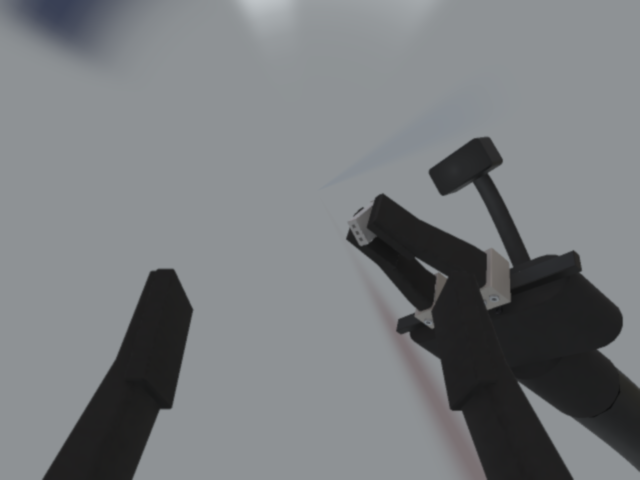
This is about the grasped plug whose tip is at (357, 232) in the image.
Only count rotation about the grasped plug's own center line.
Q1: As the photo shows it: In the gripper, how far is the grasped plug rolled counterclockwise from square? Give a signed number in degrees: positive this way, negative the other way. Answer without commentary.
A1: -12
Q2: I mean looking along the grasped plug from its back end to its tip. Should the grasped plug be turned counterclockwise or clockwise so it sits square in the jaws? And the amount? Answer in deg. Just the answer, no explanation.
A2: 12 deg clockwise
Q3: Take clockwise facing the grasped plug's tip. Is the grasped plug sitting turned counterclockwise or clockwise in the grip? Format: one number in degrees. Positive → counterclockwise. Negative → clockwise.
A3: -12
